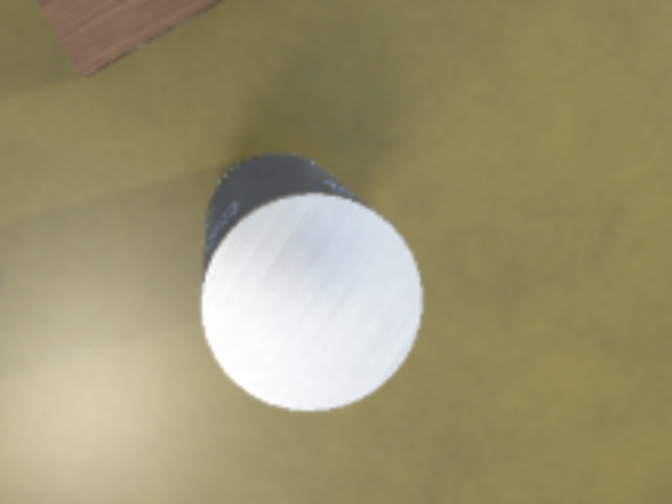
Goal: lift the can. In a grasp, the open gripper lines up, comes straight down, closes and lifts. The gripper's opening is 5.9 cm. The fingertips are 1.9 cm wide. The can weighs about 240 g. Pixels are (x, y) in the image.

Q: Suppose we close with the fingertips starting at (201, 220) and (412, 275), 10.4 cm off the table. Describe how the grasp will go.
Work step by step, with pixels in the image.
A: Way in: clear.
The fingers overlap it by 3.0 cm from their tips.
Width at the pads: 5.2 cm
Once gripped, the pads press on it head-on.
Weight: about 240 g
Center of mass: (291, 255), 0.9 cm horizontally from the middle of where it's gripped
The pads can hold that.
Answer: It's held firmly, and lifts cleanly.
